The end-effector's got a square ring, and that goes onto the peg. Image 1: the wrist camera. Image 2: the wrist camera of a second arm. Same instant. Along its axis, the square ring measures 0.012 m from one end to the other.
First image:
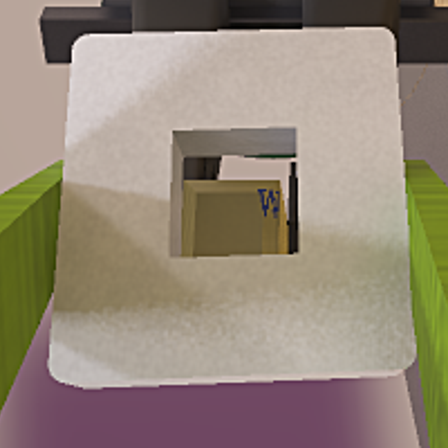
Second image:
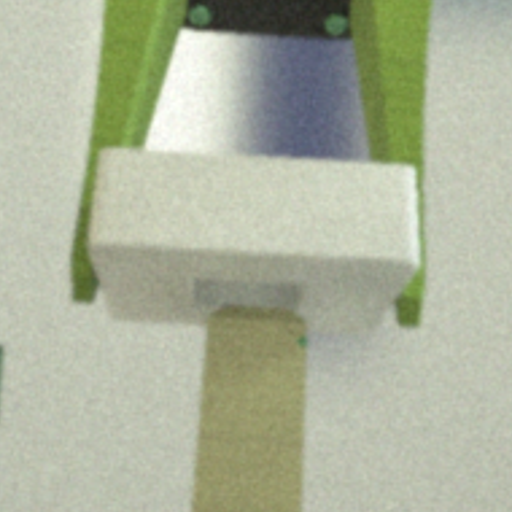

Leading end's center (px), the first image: [240, 212]
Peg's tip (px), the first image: [228, 226]
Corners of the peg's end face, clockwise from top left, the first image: [196, 192], [263, 192], [261, 261], [192, 261]
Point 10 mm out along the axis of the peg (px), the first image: [220, 209]
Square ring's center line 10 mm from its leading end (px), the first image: [235, 193]
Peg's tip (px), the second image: [257, 314]
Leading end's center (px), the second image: [247, 295]
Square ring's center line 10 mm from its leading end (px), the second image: [250, 219]
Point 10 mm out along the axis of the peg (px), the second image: [262, 237]
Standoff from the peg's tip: 2.0 mm
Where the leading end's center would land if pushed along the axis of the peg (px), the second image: [246, 311]
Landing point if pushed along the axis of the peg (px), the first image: [241, 215]

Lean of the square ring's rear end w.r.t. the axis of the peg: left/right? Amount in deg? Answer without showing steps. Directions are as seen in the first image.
Right, 1 degree

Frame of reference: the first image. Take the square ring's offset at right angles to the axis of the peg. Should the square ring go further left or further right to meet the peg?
left

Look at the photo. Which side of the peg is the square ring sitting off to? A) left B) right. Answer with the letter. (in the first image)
B

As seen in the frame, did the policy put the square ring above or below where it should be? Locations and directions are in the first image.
Above

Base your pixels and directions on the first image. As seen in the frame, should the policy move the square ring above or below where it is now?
Below

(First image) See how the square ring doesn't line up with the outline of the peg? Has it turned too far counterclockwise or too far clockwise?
counterclockwise

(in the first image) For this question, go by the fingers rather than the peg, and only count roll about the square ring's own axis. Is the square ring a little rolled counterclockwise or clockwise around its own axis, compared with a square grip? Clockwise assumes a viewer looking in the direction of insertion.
Counterclockwise

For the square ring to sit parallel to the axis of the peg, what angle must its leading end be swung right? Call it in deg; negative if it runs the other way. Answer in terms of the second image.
-1

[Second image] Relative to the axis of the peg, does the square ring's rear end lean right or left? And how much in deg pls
Left, 1 degree

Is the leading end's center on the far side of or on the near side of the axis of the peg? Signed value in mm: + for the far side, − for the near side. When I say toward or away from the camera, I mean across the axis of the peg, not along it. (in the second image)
-1.3

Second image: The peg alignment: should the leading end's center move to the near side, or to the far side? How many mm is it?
Far side, 1.3 mm
